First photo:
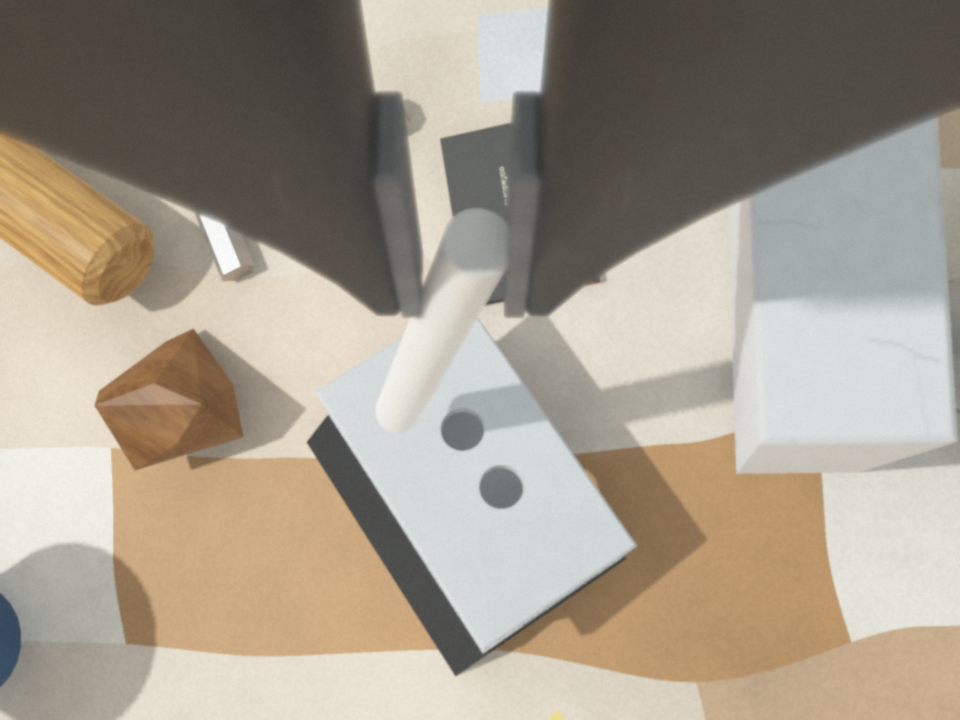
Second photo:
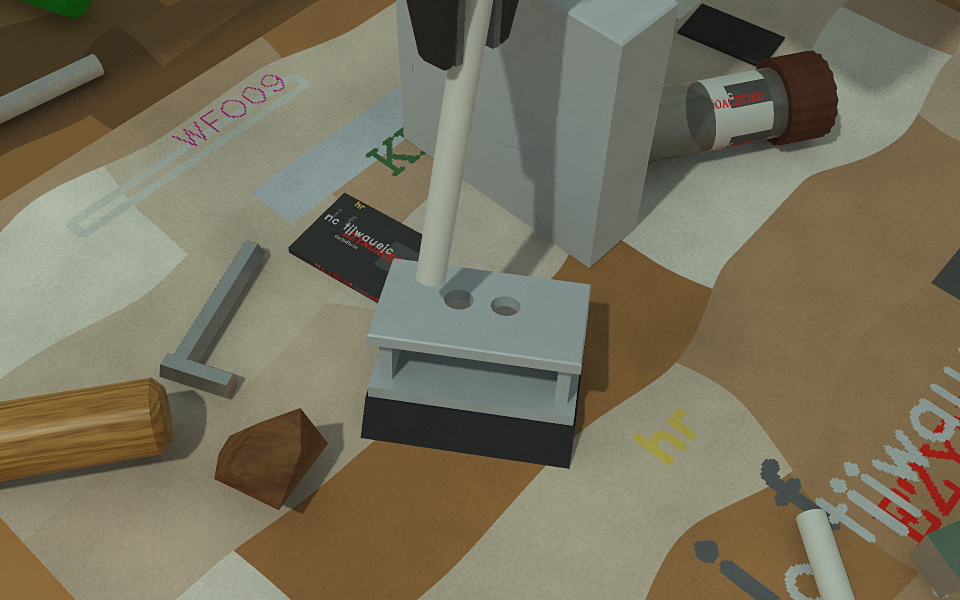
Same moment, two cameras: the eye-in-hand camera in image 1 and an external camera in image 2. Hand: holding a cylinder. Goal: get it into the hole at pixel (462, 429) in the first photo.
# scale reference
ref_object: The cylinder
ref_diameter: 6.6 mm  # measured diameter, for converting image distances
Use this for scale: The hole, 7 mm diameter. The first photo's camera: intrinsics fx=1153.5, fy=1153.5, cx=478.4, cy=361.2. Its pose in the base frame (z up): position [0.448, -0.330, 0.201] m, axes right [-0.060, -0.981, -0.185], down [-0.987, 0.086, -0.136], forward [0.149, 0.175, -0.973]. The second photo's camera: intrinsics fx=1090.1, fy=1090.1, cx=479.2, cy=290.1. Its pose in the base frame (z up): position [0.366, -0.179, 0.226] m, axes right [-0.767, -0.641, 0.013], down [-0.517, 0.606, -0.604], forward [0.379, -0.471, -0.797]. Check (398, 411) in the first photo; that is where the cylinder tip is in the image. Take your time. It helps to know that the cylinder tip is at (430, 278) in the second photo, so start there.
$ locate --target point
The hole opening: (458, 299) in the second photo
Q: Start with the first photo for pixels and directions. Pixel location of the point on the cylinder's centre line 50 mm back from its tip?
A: (447, 307)
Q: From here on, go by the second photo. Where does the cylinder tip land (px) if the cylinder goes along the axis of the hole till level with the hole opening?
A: (429, 317)
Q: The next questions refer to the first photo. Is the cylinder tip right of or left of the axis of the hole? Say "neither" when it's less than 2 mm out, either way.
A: left
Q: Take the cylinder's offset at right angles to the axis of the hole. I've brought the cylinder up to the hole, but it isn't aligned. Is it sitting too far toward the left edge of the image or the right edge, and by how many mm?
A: The left edge, 9.4 mm
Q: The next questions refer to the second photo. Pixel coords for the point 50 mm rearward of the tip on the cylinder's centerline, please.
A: (465, 65)
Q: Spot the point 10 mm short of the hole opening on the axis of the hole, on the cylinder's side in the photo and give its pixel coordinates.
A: (460, 266)
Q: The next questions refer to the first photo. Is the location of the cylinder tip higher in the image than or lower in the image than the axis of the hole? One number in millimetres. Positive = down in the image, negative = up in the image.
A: -0.3
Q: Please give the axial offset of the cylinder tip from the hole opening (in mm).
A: 11.7 mm
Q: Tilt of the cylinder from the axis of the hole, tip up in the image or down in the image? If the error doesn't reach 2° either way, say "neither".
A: neither
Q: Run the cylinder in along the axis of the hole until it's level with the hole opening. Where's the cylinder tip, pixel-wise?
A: (403, 427)
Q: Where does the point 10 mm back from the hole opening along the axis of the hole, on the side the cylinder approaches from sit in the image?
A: (461, 415)
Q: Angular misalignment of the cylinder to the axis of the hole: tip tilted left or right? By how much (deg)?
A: left, 10°
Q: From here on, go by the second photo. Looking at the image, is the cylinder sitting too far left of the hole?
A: Yes
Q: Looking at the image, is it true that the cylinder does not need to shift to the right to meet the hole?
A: No
